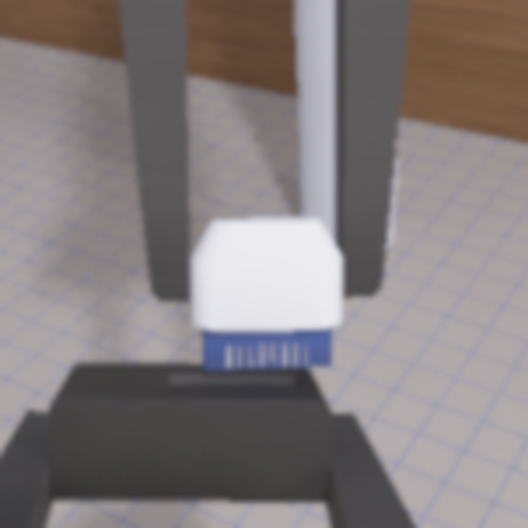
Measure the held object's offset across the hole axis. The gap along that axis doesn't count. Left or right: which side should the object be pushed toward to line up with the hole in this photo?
left
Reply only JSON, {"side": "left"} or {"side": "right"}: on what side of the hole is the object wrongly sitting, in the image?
{"side": "right"}
